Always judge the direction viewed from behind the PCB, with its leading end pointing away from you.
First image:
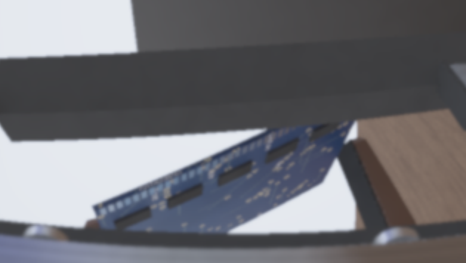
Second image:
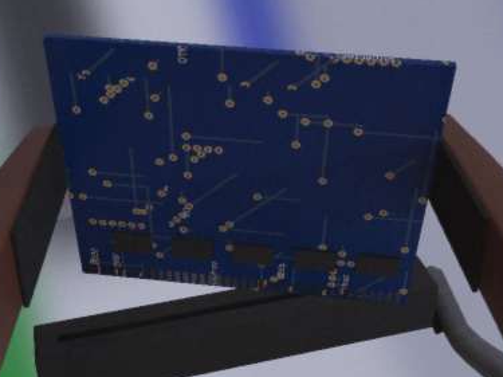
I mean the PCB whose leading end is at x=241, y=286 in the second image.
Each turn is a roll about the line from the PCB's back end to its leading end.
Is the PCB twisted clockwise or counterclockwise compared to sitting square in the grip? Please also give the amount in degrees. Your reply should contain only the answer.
clockwise, 8.9 degrees

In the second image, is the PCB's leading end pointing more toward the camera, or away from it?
away
